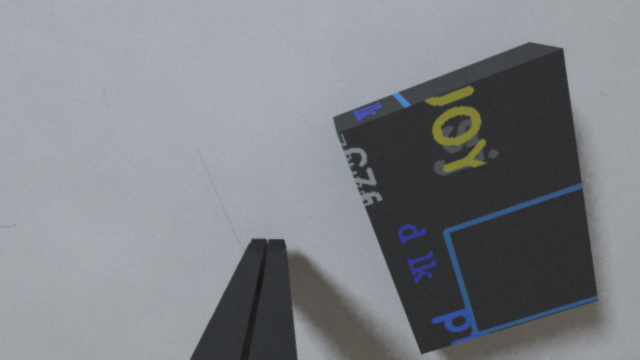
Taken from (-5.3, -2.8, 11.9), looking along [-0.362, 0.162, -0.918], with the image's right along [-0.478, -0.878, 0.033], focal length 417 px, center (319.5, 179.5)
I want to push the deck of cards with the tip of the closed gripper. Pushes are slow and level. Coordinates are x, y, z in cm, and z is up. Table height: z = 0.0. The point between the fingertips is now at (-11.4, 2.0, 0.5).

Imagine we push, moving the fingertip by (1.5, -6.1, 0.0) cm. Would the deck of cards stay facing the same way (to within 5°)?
No.

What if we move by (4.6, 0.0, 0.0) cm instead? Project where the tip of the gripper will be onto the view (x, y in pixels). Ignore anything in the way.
(183, 137)
